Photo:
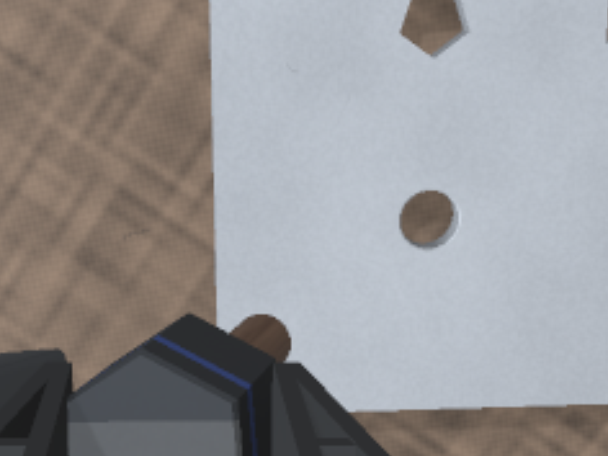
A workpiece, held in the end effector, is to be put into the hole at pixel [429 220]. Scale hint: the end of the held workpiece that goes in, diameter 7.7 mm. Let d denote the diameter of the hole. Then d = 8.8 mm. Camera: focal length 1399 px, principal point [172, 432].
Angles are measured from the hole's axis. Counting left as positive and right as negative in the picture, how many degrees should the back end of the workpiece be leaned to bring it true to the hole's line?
-17.2°

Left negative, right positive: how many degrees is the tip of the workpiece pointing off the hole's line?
17.2°

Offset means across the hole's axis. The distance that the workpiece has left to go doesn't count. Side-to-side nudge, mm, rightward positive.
27.1 mm

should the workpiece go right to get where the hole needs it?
yes

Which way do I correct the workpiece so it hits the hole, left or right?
right

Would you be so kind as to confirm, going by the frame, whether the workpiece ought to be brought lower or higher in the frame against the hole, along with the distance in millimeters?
Higher, 10.8 mm

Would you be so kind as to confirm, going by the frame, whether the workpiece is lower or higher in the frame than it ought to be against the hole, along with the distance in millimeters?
Lower, 10.8 mm
